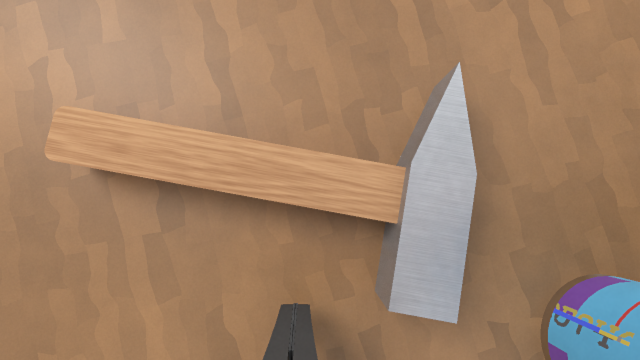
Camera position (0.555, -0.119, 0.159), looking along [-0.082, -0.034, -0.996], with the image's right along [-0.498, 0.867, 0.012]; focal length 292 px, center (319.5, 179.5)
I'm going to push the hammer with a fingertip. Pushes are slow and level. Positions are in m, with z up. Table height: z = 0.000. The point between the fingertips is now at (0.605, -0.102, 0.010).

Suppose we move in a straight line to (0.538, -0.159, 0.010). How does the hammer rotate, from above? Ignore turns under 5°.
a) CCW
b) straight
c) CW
c

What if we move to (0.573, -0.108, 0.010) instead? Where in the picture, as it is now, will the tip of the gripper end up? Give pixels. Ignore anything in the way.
(318, 248)

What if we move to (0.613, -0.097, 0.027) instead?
(294, 348)
